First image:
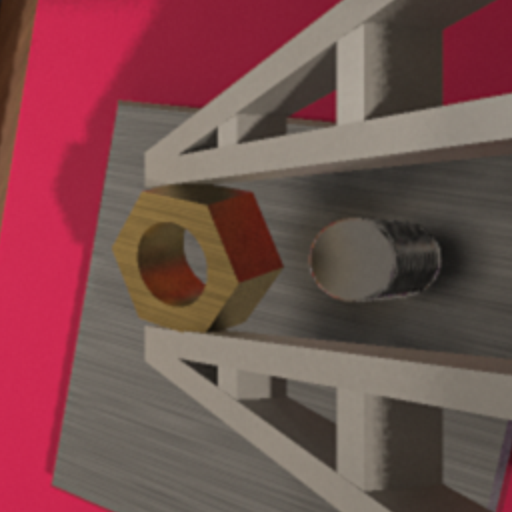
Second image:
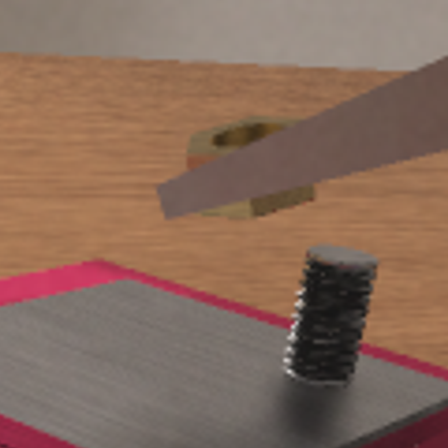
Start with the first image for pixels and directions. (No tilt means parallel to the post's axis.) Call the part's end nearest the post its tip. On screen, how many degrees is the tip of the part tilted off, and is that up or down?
12.4°, up
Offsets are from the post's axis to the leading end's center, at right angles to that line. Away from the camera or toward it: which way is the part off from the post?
away
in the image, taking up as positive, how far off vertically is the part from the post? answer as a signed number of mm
+1 mm
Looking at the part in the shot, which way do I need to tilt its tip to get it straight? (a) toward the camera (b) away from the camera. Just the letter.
b
